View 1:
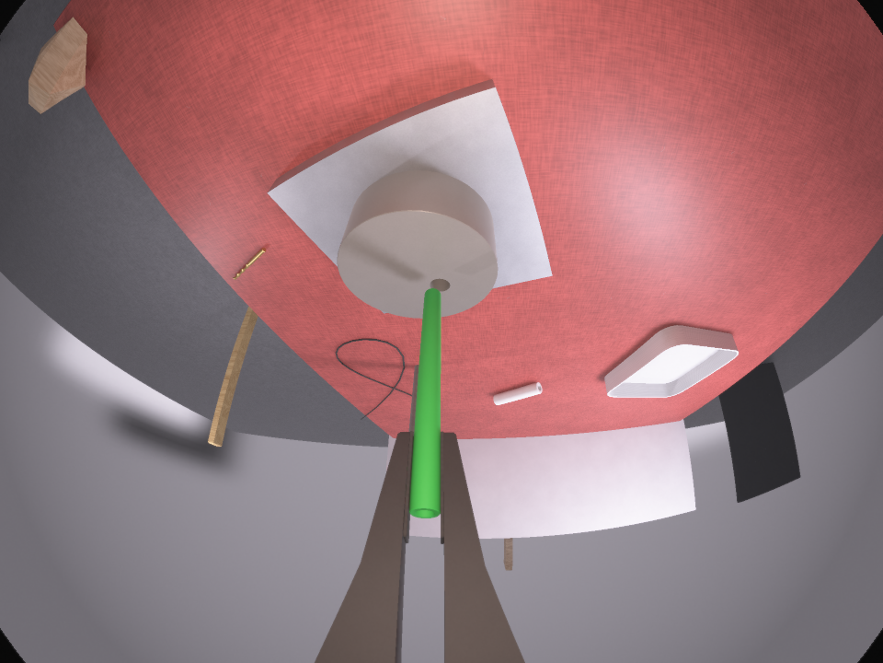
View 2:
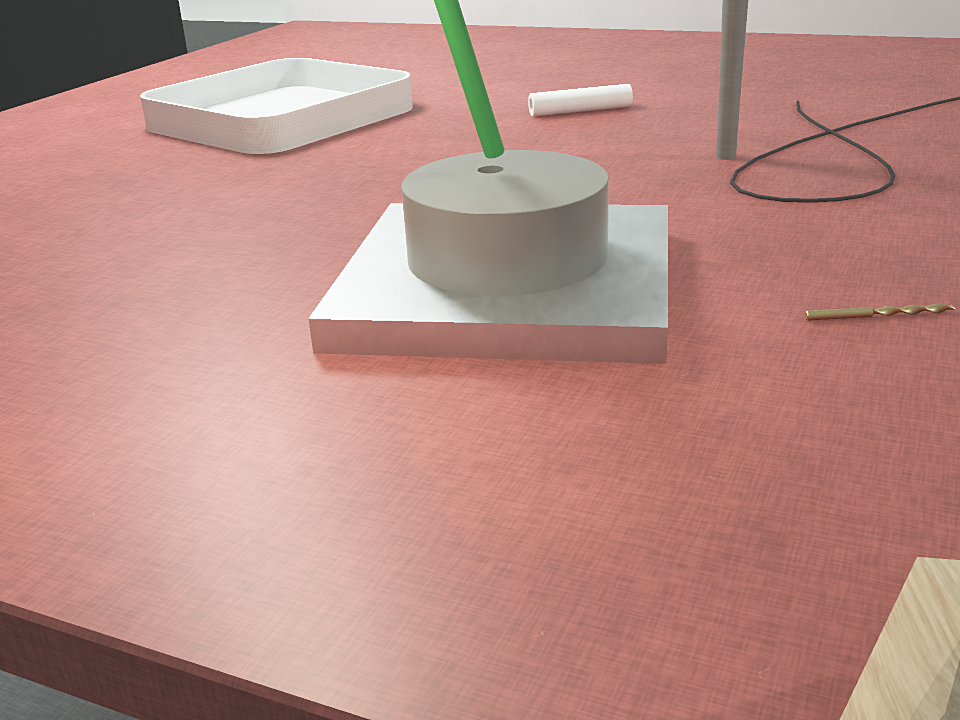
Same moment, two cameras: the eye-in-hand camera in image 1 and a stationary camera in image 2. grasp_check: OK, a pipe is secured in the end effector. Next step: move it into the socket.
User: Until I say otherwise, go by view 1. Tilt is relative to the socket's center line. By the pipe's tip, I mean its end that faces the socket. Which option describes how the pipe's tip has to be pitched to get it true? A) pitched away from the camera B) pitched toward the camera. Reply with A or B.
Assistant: B
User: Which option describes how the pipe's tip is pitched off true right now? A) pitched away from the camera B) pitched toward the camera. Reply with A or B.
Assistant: A
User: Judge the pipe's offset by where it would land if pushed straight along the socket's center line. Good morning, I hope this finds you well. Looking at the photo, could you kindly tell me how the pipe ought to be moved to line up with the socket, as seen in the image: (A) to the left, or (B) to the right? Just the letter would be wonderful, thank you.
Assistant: B
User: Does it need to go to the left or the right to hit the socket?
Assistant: right
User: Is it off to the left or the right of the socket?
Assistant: left
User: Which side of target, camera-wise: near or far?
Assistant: Near.
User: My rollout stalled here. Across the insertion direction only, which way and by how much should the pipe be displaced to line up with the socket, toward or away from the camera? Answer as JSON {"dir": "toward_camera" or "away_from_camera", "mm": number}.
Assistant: {"dir": "away_from_camera", "mm": 1.6}
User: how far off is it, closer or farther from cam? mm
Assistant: closer, 1.6 mm
